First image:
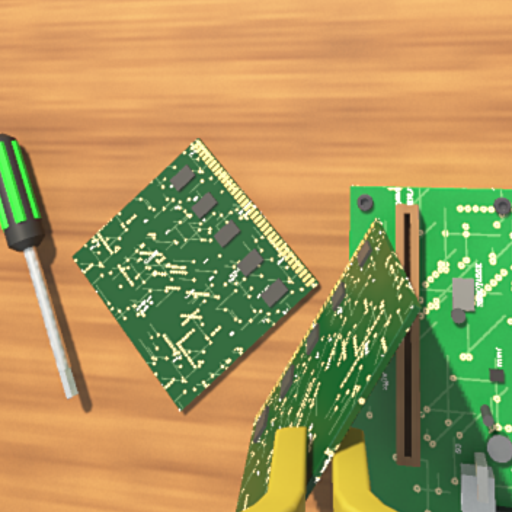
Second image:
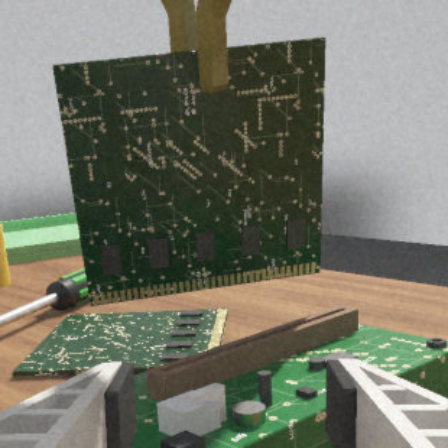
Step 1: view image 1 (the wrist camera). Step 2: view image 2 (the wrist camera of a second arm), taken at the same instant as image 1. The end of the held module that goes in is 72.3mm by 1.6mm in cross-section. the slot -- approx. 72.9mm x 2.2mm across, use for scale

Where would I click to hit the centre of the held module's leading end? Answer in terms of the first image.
(317, 319)
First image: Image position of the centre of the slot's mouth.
(407, 330)
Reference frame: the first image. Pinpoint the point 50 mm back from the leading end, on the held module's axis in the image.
(315, 415)
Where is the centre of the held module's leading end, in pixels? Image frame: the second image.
(207, 288)
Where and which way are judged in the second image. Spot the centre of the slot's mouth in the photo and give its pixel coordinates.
(262, 336)
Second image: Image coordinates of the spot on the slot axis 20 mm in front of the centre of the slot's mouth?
(259, 267)
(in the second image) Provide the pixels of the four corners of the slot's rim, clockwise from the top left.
(161, 369), (339, 308), (345, 309), (167, 371)
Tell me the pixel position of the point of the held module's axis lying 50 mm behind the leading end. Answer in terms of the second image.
(196, 125)
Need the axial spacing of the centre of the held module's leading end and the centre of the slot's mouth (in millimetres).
9.5 mm
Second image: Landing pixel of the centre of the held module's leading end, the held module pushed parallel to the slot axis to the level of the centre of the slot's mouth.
(209, 318)
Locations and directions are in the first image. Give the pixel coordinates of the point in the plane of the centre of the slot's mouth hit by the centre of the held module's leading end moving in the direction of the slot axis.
(323, 311)
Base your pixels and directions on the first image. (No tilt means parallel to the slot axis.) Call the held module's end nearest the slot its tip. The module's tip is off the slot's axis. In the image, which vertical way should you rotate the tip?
Down
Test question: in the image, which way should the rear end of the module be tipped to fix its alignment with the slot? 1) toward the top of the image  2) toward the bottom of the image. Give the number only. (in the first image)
1
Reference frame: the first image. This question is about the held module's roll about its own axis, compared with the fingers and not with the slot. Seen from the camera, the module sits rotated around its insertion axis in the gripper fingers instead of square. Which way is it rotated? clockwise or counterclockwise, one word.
clockwise
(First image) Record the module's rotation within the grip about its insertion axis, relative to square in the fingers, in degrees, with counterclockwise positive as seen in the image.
-31°
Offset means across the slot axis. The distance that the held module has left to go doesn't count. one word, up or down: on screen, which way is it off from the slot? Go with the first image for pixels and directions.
up
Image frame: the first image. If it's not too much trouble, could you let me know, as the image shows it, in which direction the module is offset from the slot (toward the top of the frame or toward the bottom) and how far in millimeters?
Toward the top of the frame, 4.6 mm
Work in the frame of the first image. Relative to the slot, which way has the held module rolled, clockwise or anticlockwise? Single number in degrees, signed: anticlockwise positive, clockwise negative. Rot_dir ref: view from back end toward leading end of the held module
-31
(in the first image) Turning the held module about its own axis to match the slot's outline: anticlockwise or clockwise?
Anticlockwise
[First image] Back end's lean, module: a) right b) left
a
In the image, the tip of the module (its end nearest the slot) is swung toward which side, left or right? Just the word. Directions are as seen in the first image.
left
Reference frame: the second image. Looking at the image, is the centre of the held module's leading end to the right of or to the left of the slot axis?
Left
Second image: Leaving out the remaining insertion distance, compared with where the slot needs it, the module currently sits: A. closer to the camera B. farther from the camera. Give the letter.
B
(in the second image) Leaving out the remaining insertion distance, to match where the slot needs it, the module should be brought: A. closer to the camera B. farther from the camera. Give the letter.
A
